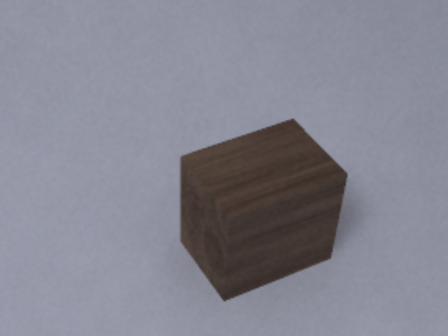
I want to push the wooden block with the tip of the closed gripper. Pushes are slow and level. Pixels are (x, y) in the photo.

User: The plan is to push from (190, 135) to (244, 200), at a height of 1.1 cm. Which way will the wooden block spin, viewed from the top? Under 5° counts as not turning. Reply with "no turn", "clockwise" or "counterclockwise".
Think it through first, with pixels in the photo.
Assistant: In the photo, it goes mostly down.
The center of mass is at (258, 209). Projected to the push's height, it's at (258, 216).
The push's line passes through the center of mass.
Pushing down, through the center of mass, slides it with almost no turn.
Answer: no turn
